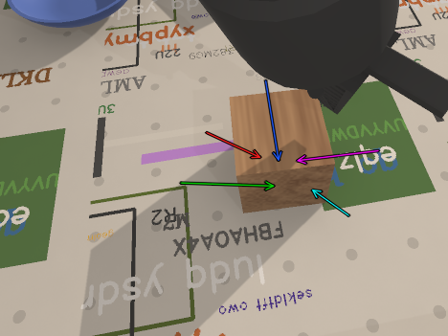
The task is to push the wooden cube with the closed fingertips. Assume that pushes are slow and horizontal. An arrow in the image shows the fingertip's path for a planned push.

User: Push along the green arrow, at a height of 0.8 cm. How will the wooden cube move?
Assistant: It slides, and turns counterclockwise by about 30° (seen from above).
